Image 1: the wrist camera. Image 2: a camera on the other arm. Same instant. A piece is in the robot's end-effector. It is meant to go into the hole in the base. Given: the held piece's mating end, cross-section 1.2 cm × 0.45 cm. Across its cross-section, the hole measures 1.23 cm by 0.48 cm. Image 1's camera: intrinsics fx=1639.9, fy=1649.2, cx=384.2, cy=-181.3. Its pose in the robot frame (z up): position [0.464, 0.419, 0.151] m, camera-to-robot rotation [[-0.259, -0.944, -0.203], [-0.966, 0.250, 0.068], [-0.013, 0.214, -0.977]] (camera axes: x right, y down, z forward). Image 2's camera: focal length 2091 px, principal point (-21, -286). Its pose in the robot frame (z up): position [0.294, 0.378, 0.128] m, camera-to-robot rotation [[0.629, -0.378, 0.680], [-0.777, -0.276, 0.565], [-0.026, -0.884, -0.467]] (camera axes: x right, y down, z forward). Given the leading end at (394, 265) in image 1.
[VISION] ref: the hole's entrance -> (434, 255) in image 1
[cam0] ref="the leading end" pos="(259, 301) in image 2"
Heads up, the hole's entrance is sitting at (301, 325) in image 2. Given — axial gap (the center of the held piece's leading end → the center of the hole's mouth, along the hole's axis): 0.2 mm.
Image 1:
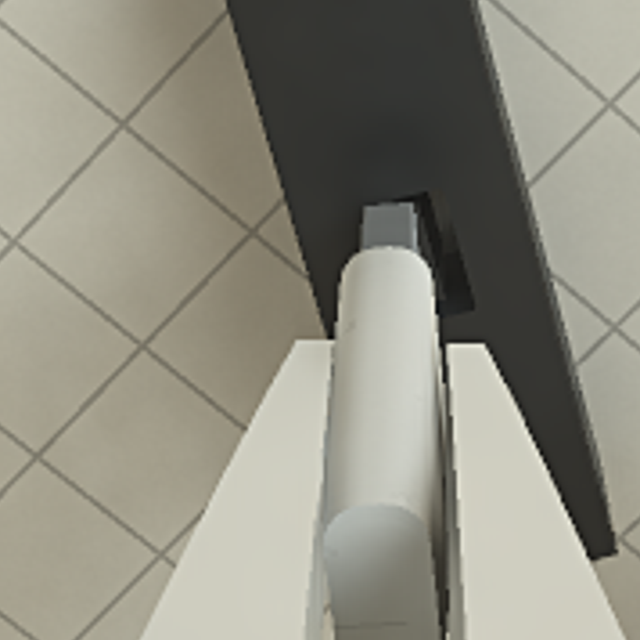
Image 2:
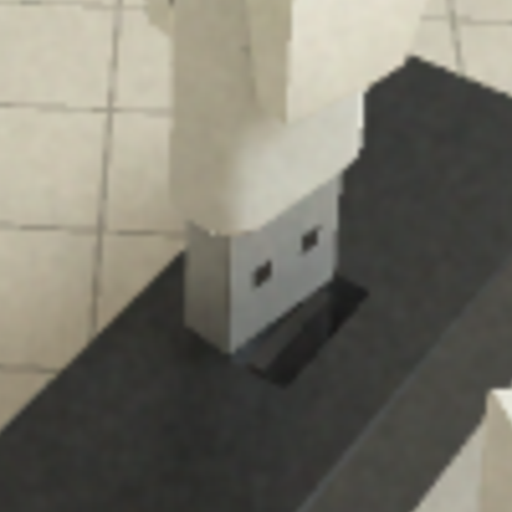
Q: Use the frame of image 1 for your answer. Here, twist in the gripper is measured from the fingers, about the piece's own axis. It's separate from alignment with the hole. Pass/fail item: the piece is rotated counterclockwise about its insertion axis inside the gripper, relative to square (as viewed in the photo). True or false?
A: True
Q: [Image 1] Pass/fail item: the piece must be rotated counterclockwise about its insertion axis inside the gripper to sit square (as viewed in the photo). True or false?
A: False
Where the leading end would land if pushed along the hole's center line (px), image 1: (394, 264)
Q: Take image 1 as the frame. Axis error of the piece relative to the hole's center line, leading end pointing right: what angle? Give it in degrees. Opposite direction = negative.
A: 0
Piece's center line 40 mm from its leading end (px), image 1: (385, 552)
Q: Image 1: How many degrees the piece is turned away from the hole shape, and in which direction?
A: 9° clockwise
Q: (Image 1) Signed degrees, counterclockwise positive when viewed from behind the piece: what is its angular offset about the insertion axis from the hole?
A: -9
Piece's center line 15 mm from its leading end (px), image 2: (267, 141)
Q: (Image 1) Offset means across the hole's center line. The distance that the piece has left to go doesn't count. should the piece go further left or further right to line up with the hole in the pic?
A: further right
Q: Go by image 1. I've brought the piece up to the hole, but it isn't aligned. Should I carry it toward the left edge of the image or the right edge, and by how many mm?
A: The right edge, 3.5 mm
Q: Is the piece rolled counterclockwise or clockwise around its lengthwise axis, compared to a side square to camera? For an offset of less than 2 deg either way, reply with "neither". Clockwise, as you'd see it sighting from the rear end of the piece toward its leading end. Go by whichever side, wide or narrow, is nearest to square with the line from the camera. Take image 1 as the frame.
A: Counterclockwise
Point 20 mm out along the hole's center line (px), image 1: (438, 377)
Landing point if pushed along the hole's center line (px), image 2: (259, 303)
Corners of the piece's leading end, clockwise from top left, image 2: (182, 325), (289, 248), (335, 277), (227, 357)
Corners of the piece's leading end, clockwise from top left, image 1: (363, 205), (413, 201), (426, 324), (376, 328)
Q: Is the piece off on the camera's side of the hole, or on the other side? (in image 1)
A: the other side
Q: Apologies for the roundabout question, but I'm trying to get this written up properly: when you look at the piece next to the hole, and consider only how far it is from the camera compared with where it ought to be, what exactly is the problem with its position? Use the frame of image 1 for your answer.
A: It's too far from the camera
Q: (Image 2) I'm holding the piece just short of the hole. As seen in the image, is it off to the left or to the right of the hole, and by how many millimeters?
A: To the left, 3.1 mm
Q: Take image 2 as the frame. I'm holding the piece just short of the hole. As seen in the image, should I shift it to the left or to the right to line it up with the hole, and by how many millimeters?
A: To the right, 3.1 mm
